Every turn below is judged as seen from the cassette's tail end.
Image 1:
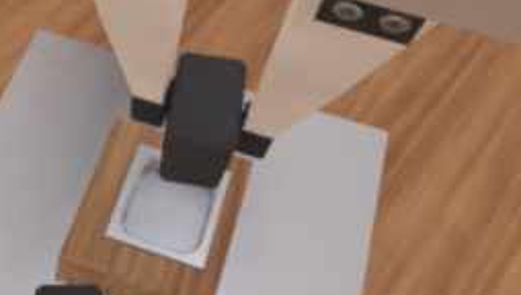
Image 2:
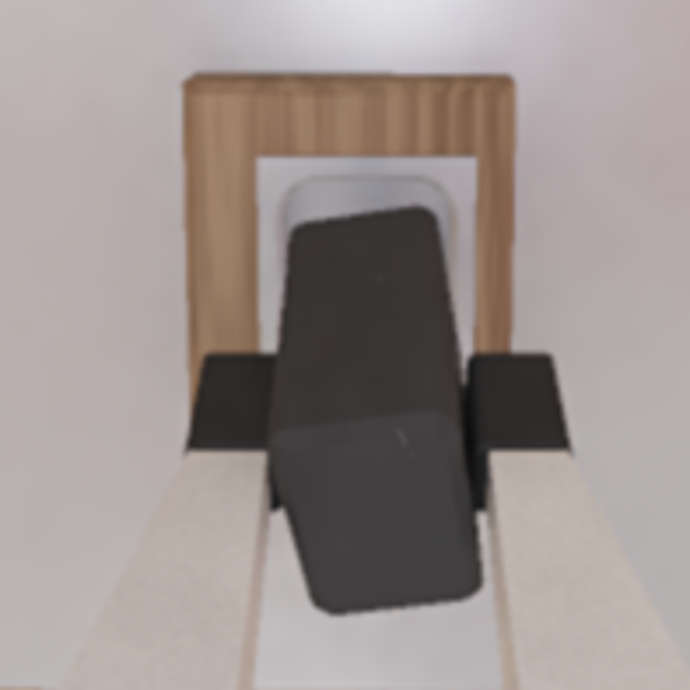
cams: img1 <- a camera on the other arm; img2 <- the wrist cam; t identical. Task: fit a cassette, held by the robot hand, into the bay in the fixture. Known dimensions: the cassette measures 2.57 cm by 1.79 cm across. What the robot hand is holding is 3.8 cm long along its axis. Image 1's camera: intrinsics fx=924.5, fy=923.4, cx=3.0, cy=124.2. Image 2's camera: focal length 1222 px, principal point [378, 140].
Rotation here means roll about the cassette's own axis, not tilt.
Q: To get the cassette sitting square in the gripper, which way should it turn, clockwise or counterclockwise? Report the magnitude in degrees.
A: clockwise, 10°
